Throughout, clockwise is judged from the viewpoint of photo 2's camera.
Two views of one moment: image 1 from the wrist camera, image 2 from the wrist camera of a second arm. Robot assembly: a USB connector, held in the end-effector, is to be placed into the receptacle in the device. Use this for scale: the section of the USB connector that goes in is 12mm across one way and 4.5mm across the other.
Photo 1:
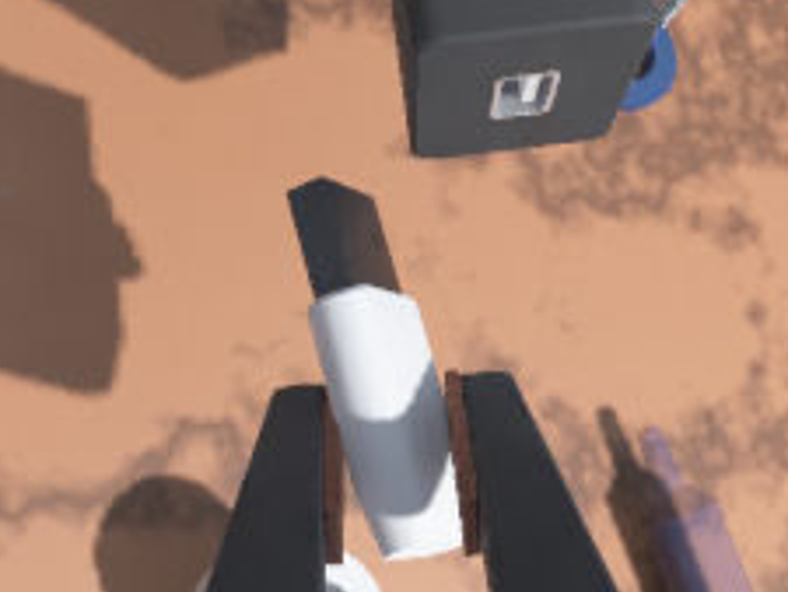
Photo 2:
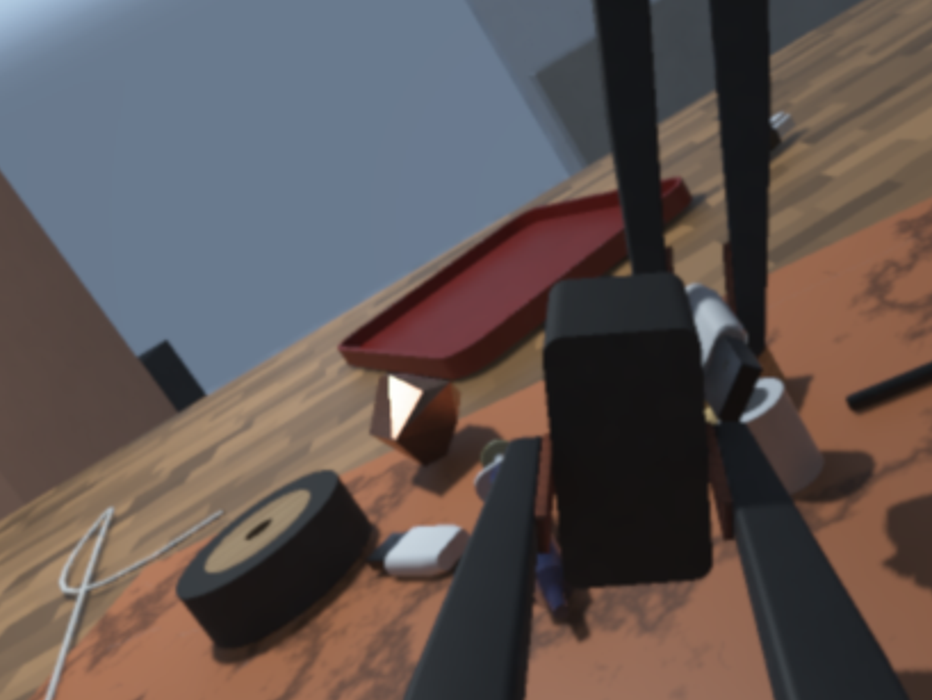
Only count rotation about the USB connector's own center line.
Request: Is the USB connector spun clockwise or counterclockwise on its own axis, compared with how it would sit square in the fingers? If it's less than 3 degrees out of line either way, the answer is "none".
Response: Clockwise
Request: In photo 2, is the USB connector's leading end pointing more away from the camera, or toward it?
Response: Toward
